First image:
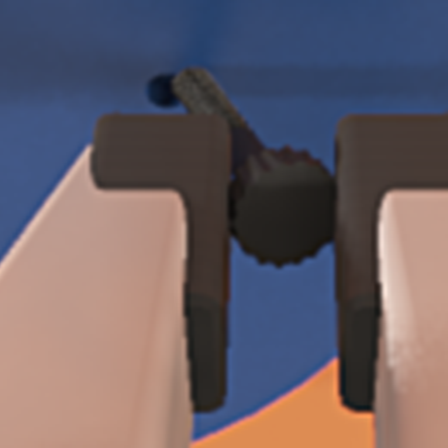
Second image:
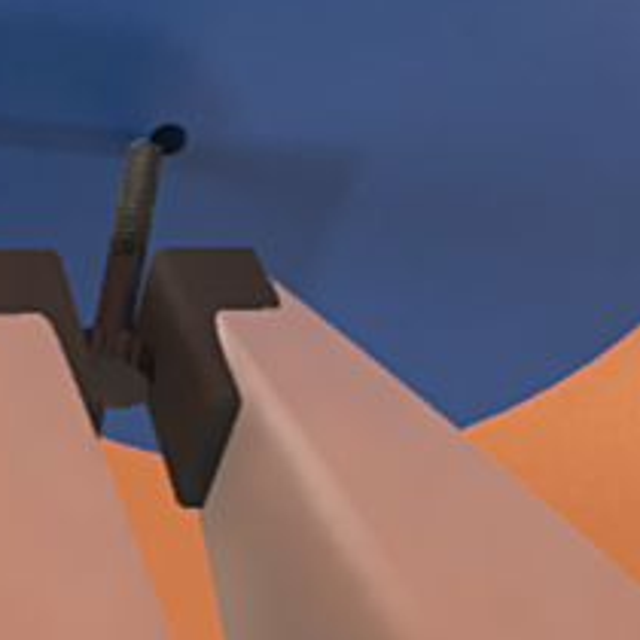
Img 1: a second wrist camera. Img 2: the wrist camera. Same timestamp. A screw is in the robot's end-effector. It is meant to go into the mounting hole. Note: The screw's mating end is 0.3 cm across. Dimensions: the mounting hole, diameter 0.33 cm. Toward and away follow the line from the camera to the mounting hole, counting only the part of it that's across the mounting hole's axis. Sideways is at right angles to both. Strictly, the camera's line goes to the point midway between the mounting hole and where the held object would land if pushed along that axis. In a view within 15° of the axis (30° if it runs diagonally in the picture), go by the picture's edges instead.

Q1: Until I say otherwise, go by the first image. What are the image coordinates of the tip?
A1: (192, 84)
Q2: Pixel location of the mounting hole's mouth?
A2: (167, 91)
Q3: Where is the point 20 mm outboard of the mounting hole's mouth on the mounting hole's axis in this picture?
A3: (170, 275)
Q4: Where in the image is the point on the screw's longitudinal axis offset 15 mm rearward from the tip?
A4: (253, 167)
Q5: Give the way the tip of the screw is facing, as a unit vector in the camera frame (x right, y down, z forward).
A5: [-0.32, -0.31, 0.89]
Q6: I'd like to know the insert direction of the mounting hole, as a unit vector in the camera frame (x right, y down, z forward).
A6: [-0.08, -0.54, 0.84]
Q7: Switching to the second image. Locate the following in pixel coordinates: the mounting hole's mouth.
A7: (168, 139)
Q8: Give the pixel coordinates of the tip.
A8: (145, 152)
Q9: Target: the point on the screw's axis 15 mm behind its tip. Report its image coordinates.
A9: (117, 302)
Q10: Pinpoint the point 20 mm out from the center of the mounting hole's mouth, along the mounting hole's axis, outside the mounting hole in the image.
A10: (219, 313)
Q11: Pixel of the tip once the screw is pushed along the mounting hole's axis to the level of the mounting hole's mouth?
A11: (143, 148)
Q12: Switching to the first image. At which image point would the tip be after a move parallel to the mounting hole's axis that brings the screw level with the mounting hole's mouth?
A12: (191, 79)
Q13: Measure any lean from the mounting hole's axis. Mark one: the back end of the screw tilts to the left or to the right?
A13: right
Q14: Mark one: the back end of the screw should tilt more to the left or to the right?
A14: left
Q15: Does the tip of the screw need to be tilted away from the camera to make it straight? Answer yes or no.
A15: no
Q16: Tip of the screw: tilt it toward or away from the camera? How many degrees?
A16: Toward, 13°
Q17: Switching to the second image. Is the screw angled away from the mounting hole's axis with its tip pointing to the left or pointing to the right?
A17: right
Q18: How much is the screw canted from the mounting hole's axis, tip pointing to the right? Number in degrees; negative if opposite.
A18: +19
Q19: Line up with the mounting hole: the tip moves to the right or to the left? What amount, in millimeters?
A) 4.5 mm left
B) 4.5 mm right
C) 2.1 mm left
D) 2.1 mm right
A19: D
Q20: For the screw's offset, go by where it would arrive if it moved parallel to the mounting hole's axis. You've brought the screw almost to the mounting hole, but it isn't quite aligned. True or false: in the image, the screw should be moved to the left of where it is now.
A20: False
